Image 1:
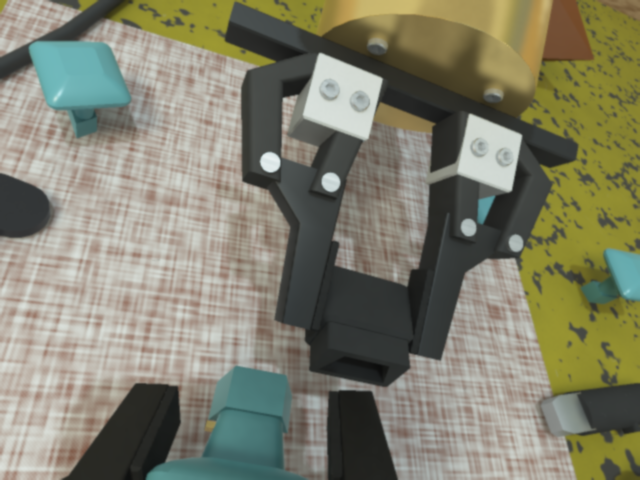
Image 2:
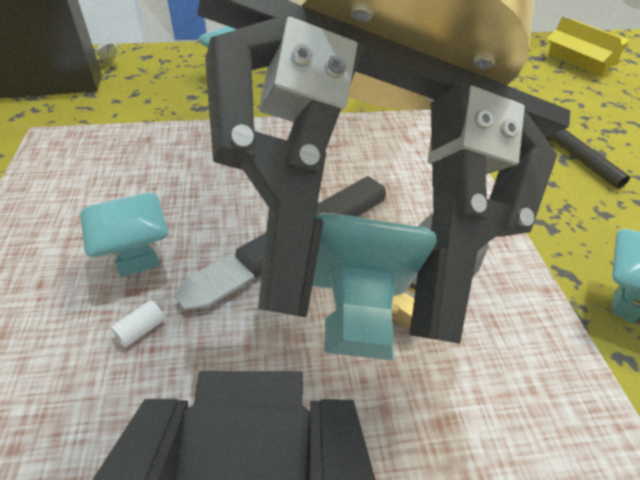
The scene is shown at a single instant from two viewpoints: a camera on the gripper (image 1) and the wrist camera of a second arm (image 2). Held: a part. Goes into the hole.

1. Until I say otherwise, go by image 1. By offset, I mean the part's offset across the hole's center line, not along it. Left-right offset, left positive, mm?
23.0 mm
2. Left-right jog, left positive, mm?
-23.0 mm
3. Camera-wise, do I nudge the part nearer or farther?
farther
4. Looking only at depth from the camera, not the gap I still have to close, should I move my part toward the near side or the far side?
Toward the far side.
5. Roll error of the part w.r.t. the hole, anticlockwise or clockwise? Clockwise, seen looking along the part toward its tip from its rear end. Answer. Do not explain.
Anticlockwise
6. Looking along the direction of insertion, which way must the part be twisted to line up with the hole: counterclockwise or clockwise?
clockwise
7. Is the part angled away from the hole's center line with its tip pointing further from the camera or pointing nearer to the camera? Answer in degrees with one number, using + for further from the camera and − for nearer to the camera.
1
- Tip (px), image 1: [258, 378]
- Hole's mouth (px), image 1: [359, 369]
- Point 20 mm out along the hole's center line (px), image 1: [361, 455]
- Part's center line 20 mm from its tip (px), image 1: [240, 476]
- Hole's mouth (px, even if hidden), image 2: [253, 382]
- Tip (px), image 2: [363, 350]
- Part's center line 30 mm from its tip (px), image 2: [362, 244]
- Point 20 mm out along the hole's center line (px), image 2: [259, 301]
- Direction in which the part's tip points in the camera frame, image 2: [-0.05, 0.80, -0.60]
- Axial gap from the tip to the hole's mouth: 7.5 mm
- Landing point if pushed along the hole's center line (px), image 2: [365, 382]
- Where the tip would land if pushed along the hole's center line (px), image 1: [262, 347]
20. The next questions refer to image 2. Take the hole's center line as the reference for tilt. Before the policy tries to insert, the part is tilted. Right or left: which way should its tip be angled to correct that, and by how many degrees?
Right, 3 degrees
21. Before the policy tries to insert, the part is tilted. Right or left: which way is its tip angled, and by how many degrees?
Left, 3 degrees
